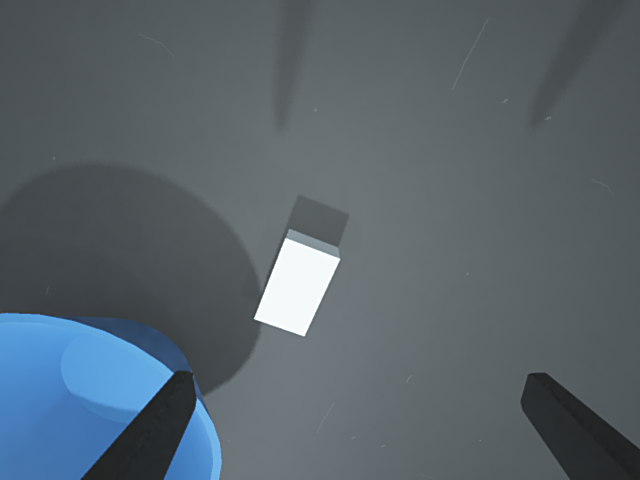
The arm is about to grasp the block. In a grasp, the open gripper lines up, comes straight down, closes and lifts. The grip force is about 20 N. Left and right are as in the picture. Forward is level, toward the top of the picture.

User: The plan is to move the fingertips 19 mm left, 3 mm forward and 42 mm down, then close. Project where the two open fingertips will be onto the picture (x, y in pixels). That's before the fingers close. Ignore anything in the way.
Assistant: (190, 299) and (414, 299)

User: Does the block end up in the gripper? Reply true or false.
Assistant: false

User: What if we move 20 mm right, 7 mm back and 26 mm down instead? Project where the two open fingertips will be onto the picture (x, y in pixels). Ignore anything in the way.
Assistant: (280, 346) and (529, 348)

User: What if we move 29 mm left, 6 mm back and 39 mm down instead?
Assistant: (165, 323) and (388, 323)
